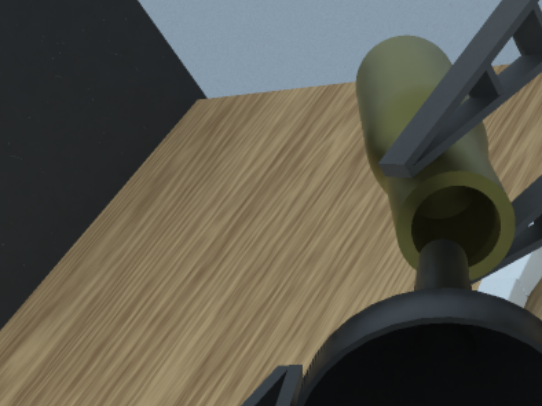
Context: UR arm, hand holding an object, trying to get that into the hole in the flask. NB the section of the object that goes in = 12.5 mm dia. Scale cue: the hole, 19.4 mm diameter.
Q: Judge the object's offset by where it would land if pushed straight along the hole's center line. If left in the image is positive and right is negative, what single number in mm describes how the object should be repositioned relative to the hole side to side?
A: -4.9 mm
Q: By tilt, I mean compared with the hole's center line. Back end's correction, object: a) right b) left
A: a
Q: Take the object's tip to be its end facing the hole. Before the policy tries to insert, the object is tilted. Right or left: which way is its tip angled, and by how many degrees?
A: Right, 5 degrees
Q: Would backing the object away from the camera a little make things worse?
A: Yes
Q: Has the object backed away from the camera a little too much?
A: Yes
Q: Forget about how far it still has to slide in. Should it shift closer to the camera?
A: Yes
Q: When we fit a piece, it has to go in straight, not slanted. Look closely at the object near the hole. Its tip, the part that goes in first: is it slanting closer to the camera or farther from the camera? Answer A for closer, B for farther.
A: B
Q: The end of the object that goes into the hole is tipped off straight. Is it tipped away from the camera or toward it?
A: away
